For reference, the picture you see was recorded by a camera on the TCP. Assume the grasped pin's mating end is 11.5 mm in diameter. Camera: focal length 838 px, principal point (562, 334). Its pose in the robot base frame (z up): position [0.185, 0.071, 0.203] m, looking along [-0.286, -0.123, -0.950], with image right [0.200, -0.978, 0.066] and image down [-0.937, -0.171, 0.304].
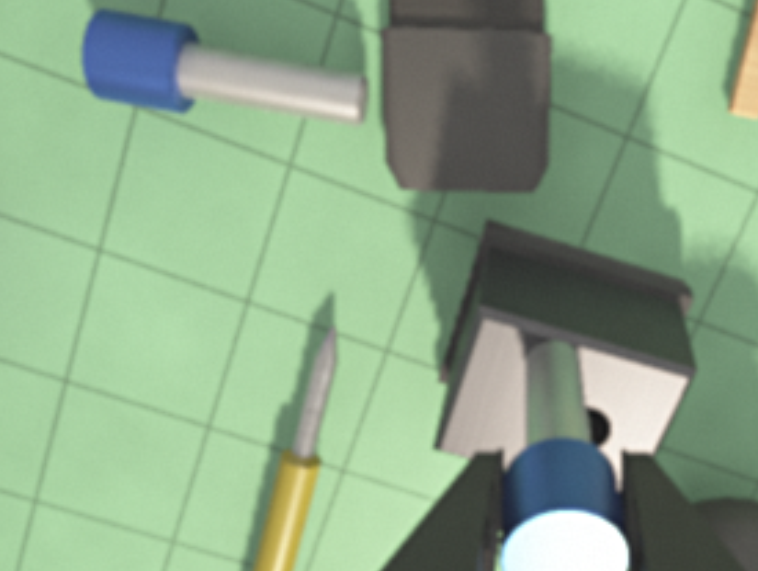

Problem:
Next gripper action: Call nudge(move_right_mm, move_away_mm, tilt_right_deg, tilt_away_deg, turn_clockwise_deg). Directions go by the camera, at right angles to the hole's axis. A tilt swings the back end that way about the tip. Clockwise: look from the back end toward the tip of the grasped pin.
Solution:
nudge(6.3, 16.9, -3, 1, 0)

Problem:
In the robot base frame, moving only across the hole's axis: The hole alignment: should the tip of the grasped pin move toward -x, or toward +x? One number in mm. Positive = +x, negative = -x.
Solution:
-14.8

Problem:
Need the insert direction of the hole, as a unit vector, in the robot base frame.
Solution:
[0.22, -0.03, -0.97]

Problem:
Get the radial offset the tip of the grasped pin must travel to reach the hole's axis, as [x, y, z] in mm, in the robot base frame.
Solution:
[-14.8, -9.8, -3.1]

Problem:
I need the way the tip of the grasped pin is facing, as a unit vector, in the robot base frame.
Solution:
[0.20, 0.02, -0.98]

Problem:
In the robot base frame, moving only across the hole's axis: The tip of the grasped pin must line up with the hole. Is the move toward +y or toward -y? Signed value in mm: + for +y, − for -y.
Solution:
-9.8
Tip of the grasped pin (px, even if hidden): (553, 363)
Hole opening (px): (583, 429)
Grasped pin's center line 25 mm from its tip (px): (557, 435)
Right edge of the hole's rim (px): (612, 429)
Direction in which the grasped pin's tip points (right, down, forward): [-0.04, -0.48, 0.87]
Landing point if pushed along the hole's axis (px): (553, 362)
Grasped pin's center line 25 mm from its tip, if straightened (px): (551, 437)
